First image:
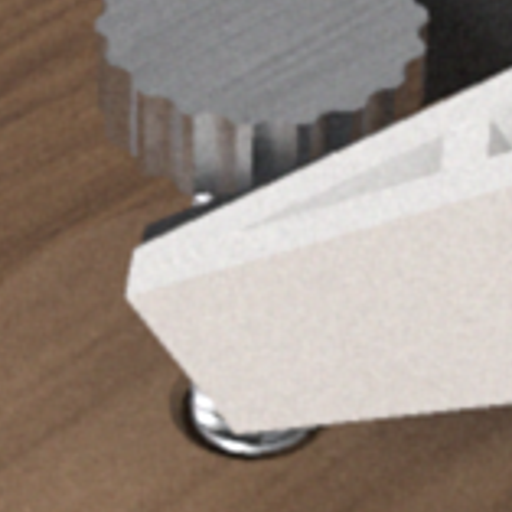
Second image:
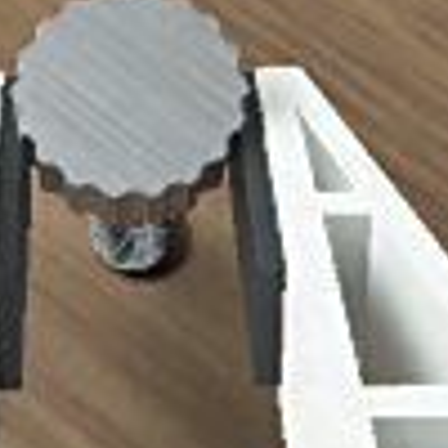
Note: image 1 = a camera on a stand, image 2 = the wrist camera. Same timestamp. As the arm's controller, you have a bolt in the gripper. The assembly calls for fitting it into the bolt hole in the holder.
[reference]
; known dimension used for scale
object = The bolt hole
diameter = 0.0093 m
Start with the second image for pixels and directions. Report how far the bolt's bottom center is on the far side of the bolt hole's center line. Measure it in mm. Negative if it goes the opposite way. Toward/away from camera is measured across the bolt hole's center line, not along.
-0.2

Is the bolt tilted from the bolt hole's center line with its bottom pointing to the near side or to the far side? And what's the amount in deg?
Far side, 2°

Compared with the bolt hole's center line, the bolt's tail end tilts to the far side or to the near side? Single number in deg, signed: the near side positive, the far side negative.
2

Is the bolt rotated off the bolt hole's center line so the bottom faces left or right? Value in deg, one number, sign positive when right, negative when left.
1
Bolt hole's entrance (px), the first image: (253, 401)
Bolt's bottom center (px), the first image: (253, 413)
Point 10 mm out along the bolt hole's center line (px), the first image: (251, 284)
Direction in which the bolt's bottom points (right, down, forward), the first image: [-0.01, 0.77, 0.64]
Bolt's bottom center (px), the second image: (130, 233)
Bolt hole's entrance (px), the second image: (145, 233)
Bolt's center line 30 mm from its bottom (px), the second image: (129, 97)
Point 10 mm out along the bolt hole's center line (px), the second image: (147, 190)
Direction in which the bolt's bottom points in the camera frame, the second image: [0.04, 0.48, 0.88]
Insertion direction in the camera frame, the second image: [0.03, 0.50, 0.87]
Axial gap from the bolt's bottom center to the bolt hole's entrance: 0.4 mm
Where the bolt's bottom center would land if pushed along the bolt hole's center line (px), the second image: (130, 235)
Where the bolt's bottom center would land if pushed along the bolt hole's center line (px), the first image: (253, 418)
